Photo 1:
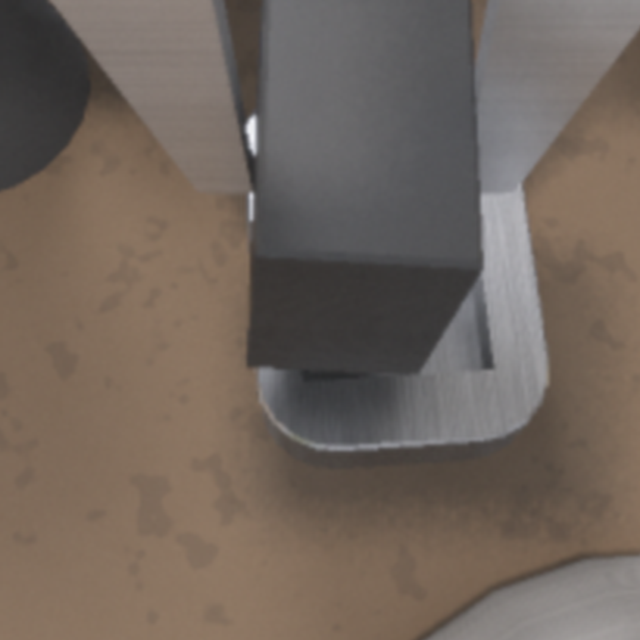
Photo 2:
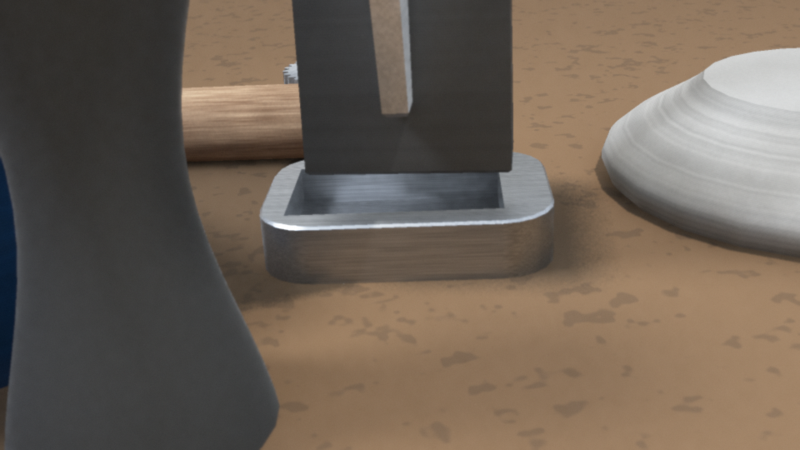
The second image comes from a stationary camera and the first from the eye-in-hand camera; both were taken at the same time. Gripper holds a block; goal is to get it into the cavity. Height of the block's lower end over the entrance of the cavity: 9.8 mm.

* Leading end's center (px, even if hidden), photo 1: (333, 237)
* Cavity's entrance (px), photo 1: (385, 235)
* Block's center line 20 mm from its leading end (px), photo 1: (350, 170)
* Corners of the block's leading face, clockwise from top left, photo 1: (259, 112), (407, 123), (412, 371), (251, 364)
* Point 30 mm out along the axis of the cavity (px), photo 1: (400, 134)
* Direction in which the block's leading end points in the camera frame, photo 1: [-0.13, 0.30, 0.94]
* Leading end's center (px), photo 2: (413, 160)
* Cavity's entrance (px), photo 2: (396, 187)
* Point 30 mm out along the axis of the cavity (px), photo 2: (389, 61)
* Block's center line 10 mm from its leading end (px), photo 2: (411, 115)
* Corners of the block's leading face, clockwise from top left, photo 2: (330, 149), (510, 146), (508, 172), (309, 175)
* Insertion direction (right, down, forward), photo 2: [0.05, 0.92, 0.39]
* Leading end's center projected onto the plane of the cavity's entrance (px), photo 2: (415, 200)
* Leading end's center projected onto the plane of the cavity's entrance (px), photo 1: (332, 264)
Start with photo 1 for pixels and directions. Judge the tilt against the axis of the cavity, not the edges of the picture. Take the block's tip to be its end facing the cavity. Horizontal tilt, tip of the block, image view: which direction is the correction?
Right
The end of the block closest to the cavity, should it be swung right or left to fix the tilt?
It should be swung right.
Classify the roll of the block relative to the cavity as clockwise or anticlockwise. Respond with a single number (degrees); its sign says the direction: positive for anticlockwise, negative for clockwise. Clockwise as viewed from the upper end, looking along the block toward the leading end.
-5
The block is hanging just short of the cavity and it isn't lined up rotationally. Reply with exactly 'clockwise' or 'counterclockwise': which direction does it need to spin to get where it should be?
counterclockwise
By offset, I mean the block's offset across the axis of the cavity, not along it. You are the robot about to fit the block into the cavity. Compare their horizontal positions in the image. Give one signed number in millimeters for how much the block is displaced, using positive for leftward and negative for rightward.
+8.1 mm
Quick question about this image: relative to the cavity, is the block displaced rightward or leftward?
It's displaced leftward.
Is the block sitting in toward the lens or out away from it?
in
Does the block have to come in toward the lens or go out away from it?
out
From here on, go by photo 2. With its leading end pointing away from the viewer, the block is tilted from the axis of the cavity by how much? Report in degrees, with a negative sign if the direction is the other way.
-5
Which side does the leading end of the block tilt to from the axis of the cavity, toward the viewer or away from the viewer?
Toward
